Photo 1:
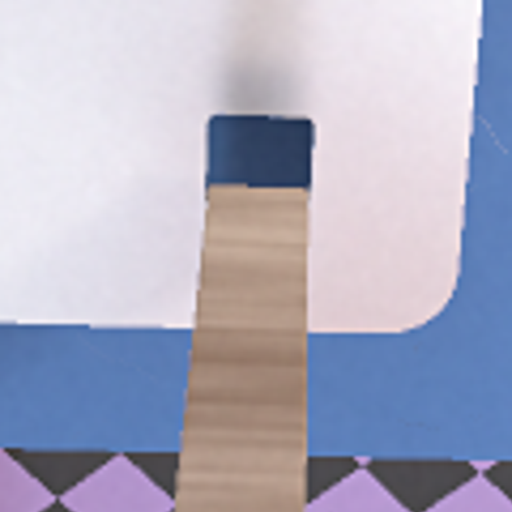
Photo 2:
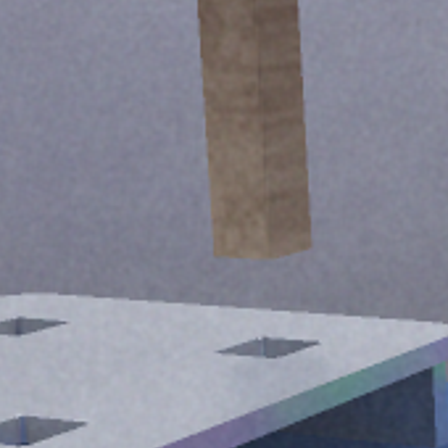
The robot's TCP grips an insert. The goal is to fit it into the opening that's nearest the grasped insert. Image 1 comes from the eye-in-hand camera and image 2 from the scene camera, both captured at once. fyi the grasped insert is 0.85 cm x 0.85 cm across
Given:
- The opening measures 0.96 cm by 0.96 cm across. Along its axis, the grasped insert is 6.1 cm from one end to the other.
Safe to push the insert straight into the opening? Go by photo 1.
Yes. It's lined up and straight, so push it straight in.

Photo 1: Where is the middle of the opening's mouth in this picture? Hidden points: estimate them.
(259, 163)

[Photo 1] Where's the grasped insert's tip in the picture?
(256, 230)

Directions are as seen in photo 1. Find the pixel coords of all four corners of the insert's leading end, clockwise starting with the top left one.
(208, 185), (309, 188), (304, 275), (205, 271)

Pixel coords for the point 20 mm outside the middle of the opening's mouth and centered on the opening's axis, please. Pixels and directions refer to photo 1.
(254, 283)

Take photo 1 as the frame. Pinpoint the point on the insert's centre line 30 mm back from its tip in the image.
(244, 449)

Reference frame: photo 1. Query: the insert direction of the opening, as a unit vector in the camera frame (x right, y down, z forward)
[-0.04, -0.40, 0.92]

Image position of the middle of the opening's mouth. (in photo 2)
(268, 346)

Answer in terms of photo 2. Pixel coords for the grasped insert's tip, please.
(263, 252)

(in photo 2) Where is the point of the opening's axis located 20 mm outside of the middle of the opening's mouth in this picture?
(259, 184)

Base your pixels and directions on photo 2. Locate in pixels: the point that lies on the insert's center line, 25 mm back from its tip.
(250, 45)

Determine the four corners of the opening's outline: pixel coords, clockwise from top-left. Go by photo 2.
(211, 352), (261, 336), (325, 341), (276, 358)

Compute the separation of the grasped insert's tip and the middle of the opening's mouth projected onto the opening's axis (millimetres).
11.7 mm

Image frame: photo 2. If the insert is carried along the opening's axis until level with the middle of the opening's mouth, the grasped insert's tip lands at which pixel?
(268, 346)

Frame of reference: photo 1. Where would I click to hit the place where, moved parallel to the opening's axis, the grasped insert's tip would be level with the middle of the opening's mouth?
(259, 163)
